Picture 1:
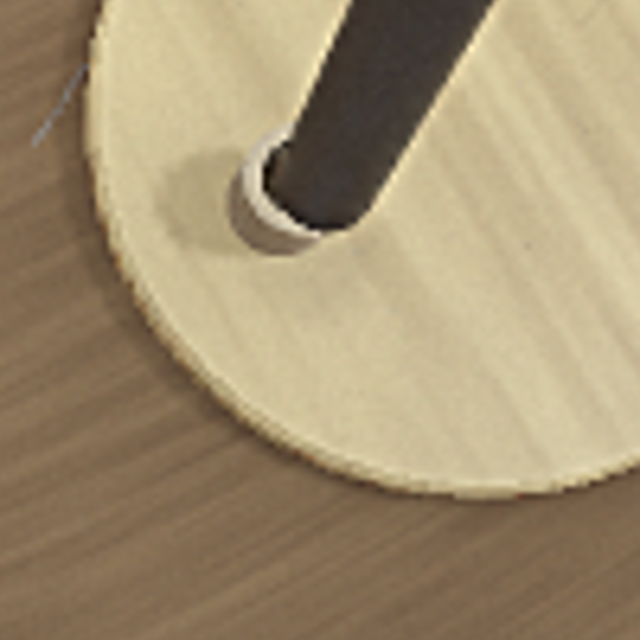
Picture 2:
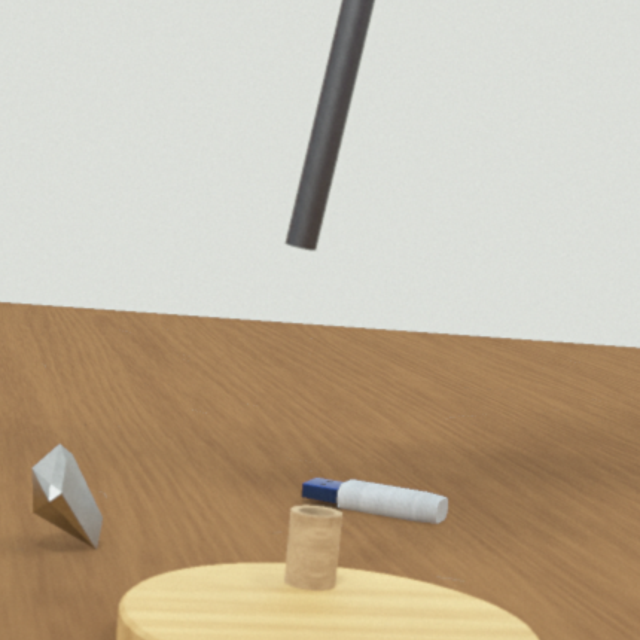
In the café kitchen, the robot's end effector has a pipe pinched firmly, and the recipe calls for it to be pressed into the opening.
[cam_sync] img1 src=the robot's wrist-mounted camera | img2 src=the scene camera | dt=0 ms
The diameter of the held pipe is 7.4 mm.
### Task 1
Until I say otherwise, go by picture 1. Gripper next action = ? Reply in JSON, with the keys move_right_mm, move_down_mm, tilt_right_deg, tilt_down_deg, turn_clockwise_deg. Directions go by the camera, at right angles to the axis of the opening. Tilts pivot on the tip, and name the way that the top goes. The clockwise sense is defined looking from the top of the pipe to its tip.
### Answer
{"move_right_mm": 6.6, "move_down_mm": -11.7, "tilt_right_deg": -1, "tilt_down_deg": 9, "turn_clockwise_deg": 0}
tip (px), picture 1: (324, 184)
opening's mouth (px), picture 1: (301, 177)
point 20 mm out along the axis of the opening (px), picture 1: (332, 137)
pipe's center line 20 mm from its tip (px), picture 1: (378, 81)
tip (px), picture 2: (300, 246)
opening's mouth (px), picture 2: (316, 511)
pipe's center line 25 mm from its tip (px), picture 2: (325, 140)
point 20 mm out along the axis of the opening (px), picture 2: (324, 424)
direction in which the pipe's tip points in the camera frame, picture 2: [-0.22, 0.97, 0.13]
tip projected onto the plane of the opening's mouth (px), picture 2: (277, 498)
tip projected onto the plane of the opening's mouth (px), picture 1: (234, 288)
